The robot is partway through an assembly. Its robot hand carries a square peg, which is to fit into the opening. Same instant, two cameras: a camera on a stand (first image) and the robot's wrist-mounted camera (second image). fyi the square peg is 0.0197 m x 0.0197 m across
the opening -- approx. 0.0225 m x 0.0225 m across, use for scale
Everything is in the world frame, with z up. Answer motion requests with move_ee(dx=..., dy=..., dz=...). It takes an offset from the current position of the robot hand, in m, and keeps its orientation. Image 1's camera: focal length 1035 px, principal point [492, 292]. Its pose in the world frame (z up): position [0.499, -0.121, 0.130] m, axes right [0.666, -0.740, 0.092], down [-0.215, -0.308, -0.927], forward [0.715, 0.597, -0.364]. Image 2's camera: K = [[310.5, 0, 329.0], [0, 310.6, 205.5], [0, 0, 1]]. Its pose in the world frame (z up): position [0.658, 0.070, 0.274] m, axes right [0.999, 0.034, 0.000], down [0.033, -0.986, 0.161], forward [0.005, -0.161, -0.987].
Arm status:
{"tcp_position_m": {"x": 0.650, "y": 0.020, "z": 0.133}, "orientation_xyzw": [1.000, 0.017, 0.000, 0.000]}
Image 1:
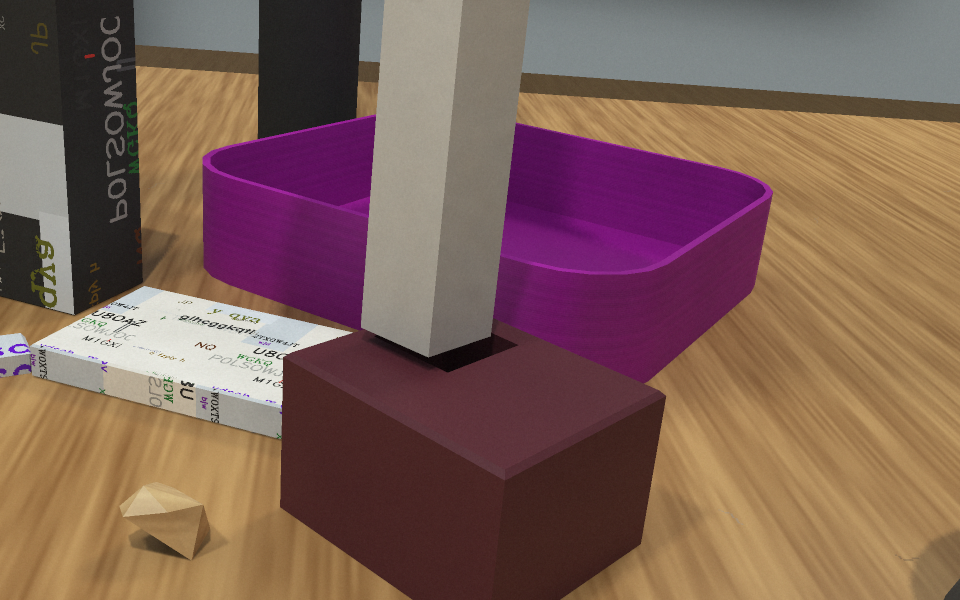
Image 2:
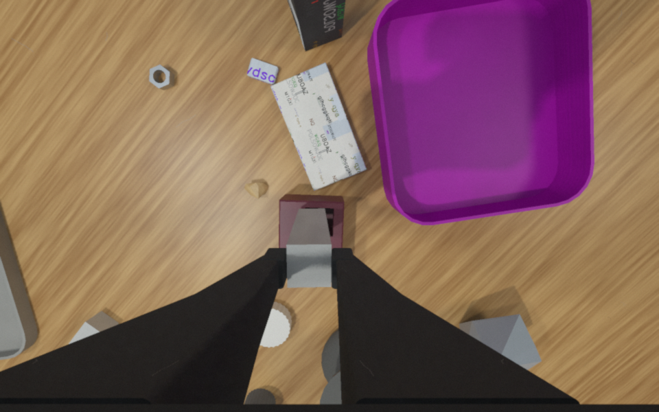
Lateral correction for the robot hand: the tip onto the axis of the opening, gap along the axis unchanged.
move_ee(dx=0.005, dy=-0.001, dz=0.000)

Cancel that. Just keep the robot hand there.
move_ee(dx=0.000, dy=0.000, dz=0.000)

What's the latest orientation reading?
[1.000, 0.017, 0.000, 0.000]
